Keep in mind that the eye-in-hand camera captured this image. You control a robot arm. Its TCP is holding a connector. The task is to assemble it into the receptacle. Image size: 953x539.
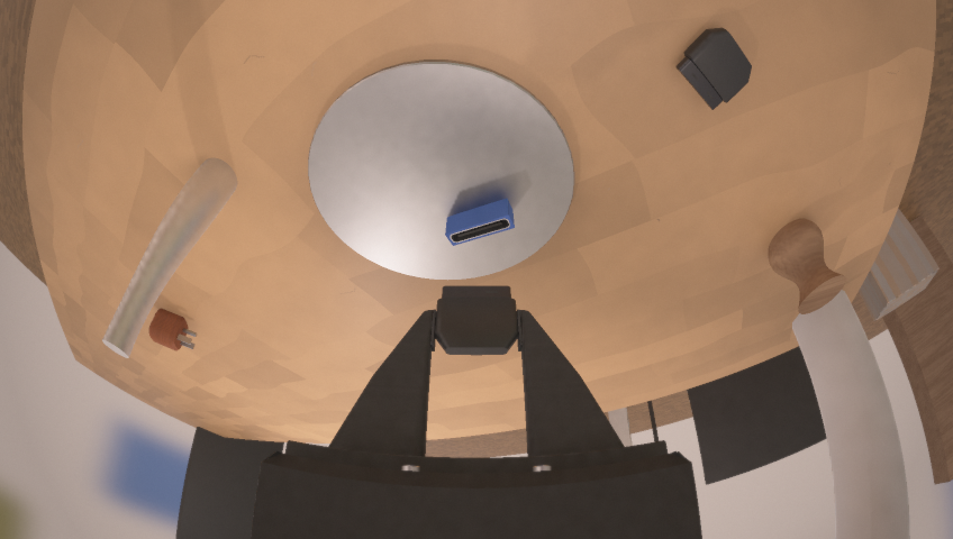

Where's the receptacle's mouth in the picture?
[479, 230]
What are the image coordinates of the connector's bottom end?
[476, 288]
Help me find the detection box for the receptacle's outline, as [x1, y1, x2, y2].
[451, 219, 508, 241]
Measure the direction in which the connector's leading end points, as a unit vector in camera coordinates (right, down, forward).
[0.00, -0.76, 0.64]
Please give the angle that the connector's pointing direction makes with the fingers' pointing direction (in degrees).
0°
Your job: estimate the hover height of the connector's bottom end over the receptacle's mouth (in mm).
31.8 mm
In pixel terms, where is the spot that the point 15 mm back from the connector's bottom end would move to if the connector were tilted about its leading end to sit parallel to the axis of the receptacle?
[476, 321]
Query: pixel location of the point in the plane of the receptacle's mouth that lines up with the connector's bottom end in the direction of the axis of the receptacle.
[477, 232]
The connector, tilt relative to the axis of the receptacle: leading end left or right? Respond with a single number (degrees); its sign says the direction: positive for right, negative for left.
-1
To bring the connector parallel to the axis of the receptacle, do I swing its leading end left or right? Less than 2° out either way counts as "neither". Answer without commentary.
neither
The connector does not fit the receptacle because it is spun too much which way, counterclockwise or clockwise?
clockwise
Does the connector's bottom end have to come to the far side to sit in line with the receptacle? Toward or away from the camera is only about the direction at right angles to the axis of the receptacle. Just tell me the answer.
No
